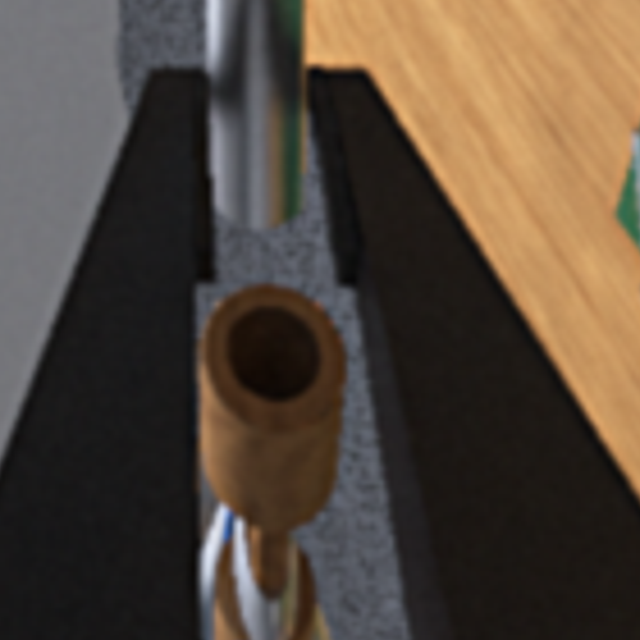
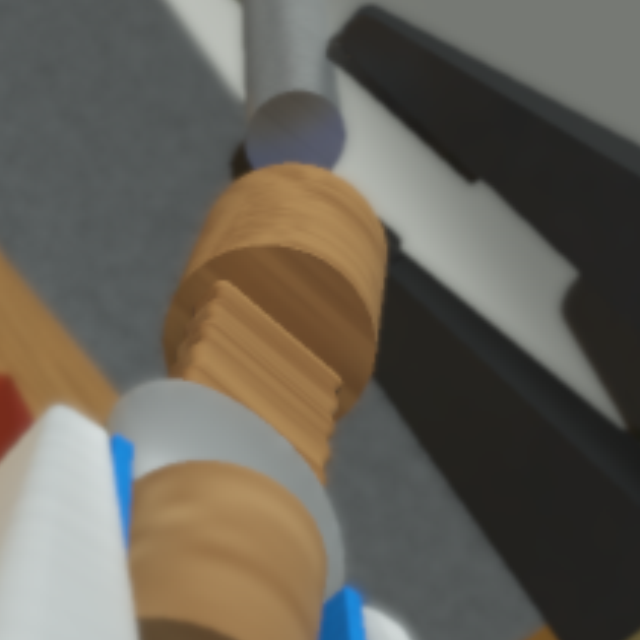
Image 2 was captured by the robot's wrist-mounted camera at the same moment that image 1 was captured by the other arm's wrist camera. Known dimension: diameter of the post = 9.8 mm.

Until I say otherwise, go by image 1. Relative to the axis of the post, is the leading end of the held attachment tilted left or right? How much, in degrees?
1° right

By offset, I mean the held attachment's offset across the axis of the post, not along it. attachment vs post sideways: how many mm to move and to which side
2 mm, left

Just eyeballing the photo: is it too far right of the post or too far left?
It's too far right.

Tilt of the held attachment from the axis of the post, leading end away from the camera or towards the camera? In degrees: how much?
11° towards

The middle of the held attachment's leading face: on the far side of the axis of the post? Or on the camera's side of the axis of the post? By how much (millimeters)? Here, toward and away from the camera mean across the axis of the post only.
0 mm

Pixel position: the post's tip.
(257, 193)

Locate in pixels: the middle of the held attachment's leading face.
(273, 351)

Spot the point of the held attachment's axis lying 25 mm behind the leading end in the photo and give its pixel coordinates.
(268, 478)

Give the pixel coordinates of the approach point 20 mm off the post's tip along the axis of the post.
(259, 345)

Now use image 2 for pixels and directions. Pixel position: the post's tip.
(295, 139)

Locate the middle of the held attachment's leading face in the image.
(291, 255)

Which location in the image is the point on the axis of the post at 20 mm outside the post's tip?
(305, 237)

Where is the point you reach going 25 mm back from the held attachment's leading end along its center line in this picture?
(258, 380)

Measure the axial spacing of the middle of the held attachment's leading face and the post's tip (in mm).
21

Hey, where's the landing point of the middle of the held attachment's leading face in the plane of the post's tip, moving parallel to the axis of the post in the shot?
(283, 150)

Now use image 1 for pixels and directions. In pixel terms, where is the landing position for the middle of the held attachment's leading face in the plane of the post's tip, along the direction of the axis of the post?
(272, 191)
